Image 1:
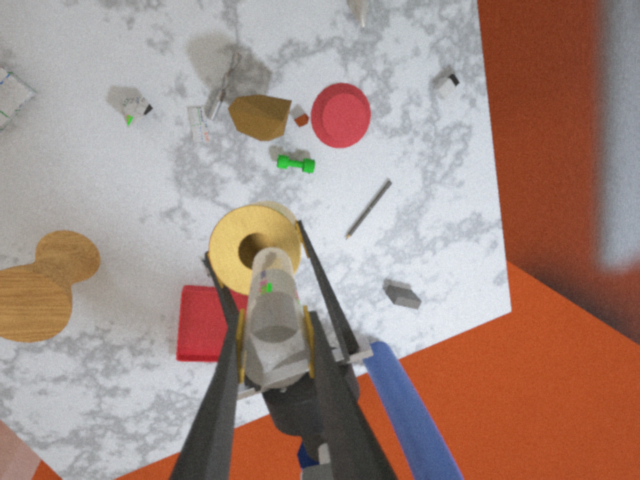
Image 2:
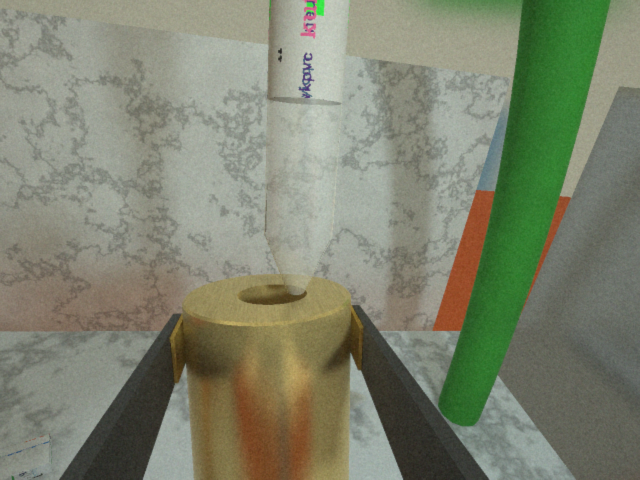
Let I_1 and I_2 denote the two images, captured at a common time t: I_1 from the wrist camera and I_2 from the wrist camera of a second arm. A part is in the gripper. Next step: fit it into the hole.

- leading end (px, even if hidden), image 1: [271, 256]
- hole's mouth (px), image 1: [257, 251]
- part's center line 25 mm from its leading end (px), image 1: [272, 267]
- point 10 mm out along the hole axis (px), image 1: [255, 254]
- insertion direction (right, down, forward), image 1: [-0.04, -0.15, 0.99]
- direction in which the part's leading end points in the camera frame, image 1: [-0.13, -0.24, 0.96]
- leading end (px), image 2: [295, 291]
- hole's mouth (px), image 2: [272, 293]
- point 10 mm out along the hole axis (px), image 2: [271, 268]
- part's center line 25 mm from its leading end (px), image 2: [298, 225]
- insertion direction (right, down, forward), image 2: [0.00, 0.98, 0.18]
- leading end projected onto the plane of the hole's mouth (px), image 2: [295, 297]
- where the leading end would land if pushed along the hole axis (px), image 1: [272, 256]
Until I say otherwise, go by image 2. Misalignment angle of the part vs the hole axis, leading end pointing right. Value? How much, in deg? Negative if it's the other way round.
-3
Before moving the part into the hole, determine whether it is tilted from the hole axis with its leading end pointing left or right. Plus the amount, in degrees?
3° left
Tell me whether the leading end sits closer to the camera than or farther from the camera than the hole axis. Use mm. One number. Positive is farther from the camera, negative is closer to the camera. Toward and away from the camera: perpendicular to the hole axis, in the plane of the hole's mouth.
-6
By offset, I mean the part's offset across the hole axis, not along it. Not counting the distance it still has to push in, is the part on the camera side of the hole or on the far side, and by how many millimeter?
On the camera side, 6 mm.
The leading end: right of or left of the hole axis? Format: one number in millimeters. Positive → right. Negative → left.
+9
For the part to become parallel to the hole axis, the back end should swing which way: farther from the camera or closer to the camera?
farther
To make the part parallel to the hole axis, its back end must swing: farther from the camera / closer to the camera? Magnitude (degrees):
6° farther
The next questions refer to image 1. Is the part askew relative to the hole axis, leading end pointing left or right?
left
